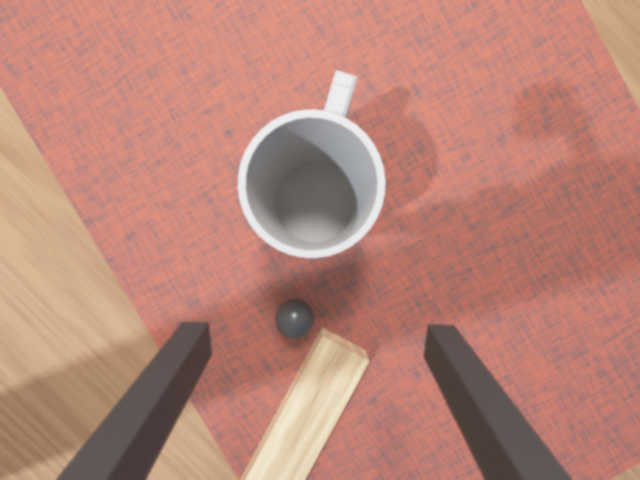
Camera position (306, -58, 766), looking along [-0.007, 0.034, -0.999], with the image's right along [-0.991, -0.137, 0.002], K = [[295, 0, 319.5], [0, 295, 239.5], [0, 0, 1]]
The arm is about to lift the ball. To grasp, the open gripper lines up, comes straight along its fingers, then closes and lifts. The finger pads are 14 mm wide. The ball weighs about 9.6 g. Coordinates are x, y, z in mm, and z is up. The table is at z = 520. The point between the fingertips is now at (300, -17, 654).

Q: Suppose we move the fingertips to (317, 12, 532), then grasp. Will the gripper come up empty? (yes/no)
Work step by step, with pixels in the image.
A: Open fingertips: (242, 314) and (343, 315)
Their height above the table: 12 mm
Way in: clear.
The fingers overlap it by 20 mm from their tips.
Width at the pads: 30 mm
Once gripped, the pads press on it head-on.
Weight: about 9.6 g
Center of mass: (294, 318)
The pads can hold that.
Answer: no
